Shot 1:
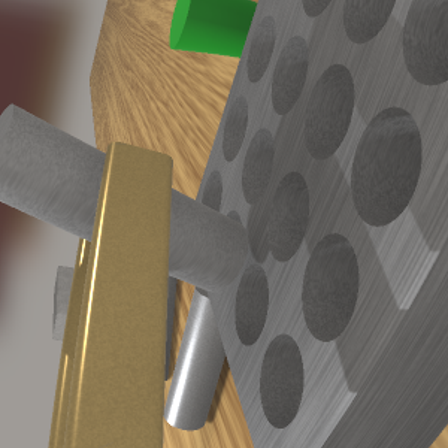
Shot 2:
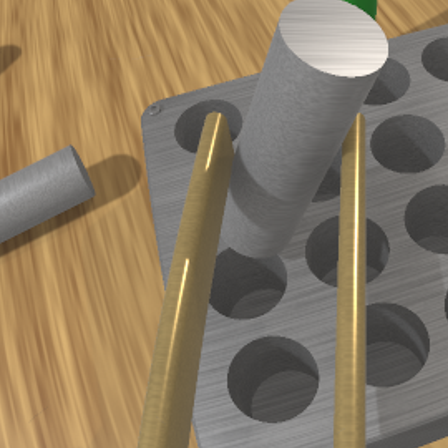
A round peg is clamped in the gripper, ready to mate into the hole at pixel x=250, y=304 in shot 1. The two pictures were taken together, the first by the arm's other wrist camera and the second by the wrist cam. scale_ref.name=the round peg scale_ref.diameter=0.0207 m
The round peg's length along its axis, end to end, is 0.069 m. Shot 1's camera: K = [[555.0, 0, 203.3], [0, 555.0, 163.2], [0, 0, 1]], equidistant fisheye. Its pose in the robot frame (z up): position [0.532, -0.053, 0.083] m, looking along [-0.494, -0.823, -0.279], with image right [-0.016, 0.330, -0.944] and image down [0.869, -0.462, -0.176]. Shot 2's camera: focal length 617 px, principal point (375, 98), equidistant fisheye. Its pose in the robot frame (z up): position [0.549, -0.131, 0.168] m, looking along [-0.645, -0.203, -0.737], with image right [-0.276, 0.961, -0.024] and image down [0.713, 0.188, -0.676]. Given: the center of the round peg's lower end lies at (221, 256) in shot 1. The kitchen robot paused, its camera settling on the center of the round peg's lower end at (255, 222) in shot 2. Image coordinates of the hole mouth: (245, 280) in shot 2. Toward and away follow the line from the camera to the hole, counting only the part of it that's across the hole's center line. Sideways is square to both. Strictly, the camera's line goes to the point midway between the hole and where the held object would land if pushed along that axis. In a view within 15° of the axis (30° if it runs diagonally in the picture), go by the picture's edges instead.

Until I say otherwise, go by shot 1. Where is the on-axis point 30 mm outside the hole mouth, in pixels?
(141, 292)
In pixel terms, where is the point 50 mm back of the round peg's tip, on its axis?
(61, 180)
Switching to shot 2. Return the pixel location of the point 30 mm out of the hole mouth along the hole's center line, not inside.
(218, 221)
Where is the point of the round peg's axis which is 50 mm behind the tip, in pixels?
(306, 100)
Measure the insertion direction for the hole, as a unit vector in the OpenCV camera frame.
[0.02, 0.68, 0.74]
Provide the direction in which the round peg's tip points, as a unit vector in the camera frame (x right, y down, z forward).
[-0.35, 0.64, 0.68]
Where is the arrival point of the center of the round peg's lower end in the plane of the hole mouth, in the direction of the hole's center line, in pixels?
(260, 237)
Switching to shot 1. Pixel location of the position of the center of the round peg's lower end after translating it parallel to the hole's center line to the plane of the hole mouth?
(248, 259)
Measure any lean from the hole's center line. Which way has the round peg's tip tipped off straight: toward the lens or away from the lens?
Away from the lens, by 18°.
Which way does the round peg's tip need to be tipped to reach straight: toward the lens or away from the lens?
Toward the lens, by 18°.
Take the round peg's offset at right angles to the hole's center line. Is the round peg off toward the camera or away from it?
away
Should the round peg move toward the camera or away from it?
toward
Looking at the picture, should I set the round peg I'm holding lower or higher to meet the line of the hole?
lower
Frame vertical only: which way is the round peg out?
Toward the top
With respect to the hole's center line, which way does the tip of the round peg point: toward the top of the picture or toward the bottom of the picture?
down
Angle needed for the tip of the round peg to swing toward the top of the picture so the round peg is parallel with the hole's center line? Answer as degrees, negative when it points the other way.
13
